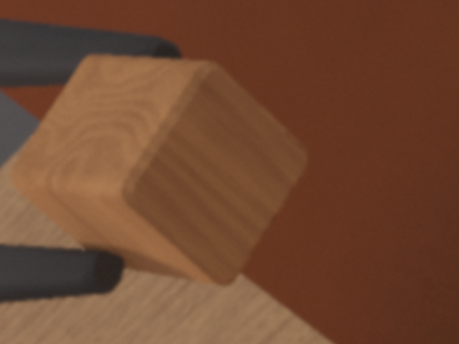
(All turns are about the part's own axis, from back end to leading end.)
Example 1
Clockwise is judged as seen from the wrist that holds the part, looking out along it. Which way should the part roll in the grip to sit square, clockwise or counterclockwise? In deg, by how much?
Clockwise, 18.0 deg

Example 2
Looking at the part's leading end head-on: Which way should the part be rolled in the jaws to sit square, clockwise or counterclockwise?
Counterclockwise

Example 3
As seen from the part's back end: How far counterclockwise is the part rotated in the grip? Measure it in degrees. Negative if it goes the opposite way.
18.0
